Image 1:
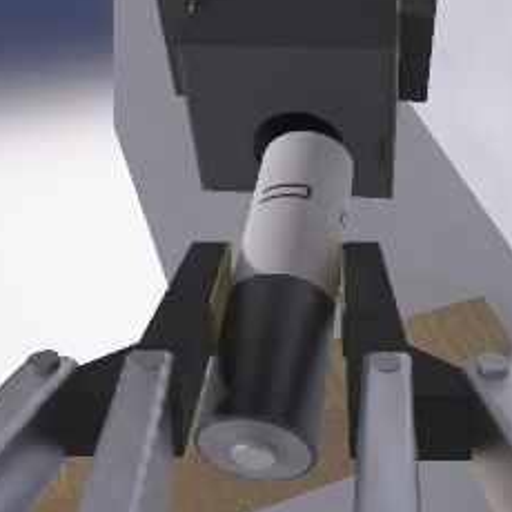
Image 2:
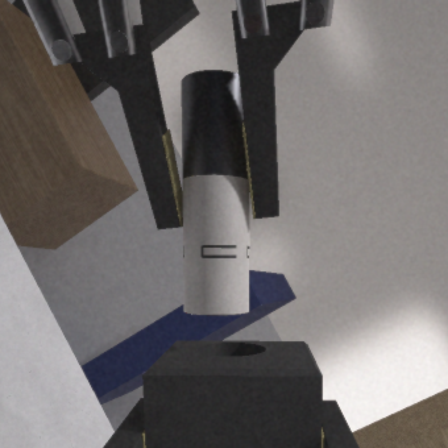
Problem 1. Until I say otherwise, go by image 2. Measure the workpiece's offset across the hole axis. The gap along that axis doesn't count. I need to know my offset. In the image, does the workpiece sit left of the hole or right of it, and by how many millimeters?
Left of it, 5 mm

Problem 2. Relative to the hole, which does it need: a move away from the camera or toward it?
away

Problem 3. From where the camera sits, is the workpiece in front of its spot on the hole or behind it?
in front

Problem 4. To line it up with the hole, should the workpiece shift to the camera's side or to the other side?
the other side
